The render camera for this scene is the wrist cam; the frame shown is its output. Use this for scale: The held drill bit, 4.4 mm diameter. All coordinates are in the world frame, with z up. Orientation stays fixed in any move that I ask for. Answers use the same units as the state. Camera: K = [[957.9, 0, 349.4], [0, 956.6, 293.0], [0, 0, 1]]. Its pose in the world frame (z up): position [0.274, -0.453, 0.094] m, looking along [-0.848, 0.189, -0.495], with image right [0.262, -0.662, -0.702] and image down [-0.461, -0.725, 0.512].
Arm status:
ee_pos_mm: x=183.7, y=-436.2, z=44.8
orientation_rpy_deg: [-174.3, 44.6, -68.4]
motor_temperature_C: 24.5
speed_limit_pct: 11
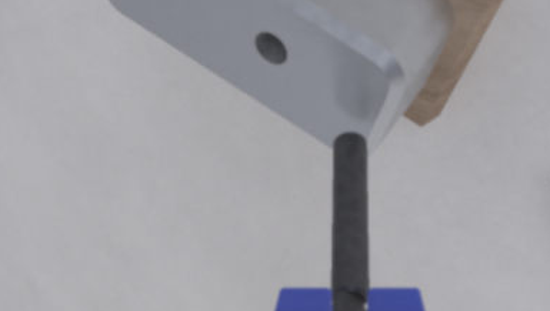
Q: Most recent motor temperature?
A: 24.5 C
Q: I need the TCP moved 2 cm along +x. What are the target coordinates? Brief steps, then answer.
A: Now at x=183.7, y=-436.2, z=44.8
Move by x=20.0, y=0.0, z=0.0
x: 183.7 + 20.0 = 203.7
y: -436.2 + 0.0 = -436.2
z: 44.8 + 0.0 = 44.8
Answer: x=203.7, y=-436.2, z=44.8
